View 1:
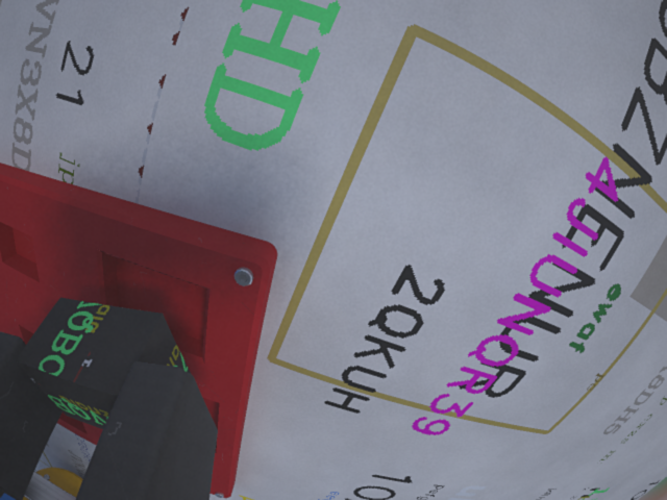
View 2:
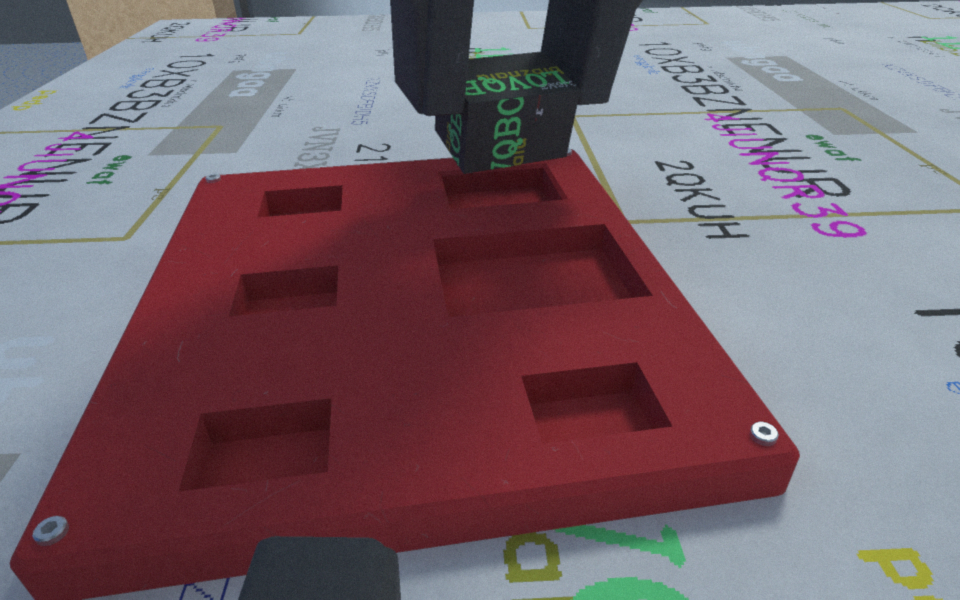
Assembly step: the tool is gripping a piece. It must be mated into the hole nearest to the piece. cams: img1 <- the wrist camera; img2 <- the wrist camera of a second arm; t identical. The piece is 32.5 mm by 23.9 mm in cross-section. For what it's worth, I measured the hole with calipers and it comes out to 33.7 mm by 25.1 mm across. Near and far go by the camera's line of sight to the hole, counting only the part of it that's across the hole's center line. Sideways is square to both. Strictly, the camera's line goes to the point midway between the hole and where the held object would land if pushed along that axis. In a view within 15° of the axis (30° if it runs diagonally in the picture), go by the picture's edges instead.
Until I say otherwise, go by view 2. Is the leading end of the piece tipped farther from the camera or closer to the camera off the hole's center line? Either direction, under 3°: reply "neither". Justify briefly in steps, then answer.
If it were straight, the piece would be seen about 69° from end-on
It's seen about 59° from end-on
Its rear end leans 69 - 59 = 10° closer to the camera, so its leading end points farther from the camera
Final answer: Farther

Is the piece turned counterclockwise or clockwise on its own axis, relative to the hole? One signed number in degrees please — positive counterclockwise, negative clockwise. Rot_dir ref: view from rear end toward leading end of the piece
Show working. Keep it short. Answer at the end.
Across its leading end, its midline runs from (448, 151) to (548, 136)
Matched to the hole, that would run from (445, 144) to (552, 143)
So it's rolled about 14° counterclockwise
Final answer: 14

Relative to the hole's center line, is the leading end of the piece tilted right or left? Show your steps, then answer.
Leading end at (499, 143)
20 mm back along its center line: (507, 79)
If it were straight, that would be at (500, 74)
The difference has a component of 7.3 px right
At about 3.62 px/mm, that's 7.3 / 3.62 = 2.0 mm
Its rear end leans asin(2.0 / 20) = 6° that way, so its leading end points left
Final answer: Left
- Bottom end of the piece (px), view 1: (124, 338)
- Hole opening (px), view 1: (149, 309)
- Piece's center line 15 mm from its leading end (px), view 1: (98, 386)
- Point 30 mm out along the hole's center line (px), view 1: (88, 381)
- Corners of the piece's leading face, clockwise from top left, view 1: (60, 296), (162, 312), (192, 375), (97, 356)
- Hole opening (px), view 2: (499, 184)
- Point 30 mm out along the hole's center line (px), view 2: (500, 86)
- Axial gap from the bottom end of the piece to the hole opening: 13.3 mm
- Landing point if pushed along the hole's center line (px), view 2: (499, 185)
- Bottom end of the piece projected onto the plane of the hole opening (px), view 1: (148, 309)
